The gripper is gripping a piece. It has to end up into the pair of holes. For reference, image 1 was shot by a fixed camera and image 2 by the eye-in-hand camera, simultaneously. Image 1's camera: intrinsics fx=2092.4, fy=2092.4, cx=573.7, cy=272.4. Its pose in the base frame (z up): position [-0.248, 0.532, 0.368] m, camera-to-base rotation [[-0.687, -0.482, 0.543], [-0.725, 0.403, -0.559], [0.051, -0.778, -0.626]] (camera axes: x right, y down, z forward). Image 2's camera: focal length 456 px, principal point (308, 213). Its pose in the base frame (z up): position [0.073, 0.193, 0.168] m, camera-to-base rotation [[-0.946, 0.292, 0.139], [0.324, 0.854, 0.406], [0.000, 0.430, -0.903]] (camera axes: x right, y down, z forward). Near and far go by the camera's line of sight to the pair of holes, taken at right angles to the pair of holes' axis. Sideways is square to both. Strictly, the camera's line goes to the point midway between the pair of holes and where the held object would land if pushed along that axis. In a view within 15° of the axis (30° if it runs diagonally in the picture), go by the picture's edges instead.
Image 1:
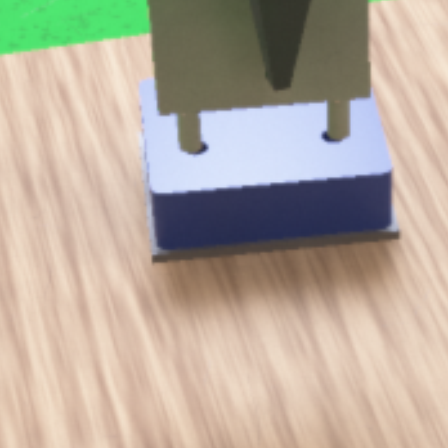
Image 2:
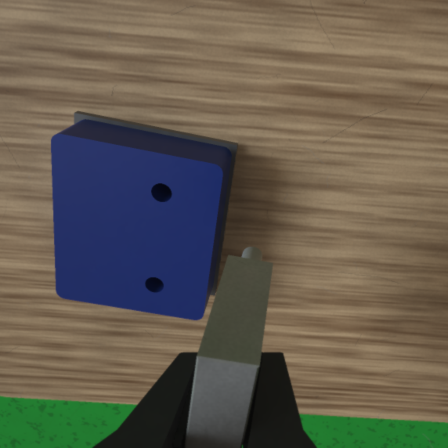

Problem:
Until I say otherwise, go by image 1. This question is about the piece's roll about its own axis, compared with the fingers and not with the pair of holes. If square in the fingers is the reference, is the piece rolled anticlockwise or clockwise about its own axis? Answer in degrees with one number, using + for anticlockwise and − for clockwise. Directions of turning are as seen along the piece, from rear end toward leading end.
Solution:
-12
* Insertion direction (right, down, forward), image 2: [0.00, -0.43, 0.90]

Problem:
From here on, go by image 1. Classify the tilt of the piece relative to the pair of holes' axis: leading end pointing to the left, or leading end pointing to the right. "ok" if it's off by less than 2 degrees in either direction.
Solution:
ok
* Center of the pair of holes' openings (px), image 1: (265, 141)
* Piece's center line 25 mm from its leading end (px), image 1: (261, 61)
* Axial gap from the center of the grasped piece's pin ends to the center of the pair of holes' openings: 25 mm
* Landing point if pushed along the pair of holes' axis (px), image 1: (269, 216)
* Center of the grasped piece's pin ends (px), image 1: (265, 141)
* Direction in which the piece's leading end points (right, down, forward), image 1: [-0.05, 0.78, 0.63]

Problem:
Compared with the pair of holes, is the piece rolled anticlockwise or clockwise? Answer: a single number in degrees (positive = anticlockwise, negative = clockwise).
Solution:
0
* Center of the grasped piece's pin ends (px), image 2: (243, 305)
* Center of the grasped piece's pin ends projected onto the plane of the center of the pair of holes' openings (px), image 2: (251, 264)
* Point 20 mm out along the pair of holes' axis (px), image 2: (139, 271)
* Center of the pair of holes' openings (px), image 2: (157, 241)
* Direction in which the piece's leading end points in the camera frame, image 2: [0.00, -0.43, 0.90]

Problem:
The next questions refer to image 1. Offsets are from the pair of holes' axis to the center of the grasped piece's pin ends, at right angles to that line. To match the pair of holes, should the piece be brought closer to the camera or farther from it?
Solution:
Farther

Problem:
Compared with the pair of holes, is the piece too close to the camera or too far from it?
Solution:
Too close

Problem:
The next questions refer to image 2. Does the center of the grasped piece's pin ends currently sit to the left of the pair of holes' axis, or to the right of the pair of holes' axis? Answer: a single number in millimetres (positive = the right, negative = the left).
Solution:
35

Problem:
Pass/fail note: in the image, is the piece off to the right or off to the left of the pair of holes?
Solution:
Off to the right
